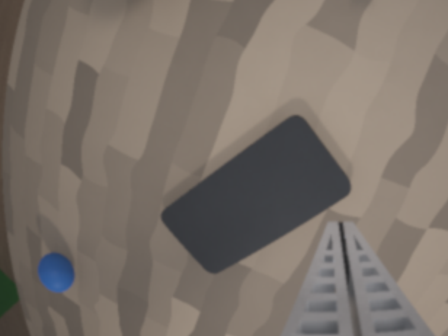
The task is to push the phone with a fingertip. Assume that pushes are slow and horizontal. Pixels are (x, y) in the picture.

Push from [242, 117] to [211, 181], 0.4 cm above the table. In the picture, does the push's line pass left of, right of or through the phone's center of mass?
Left of it

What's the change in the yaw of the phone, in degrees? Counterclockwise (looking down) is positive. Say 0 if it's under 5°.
8
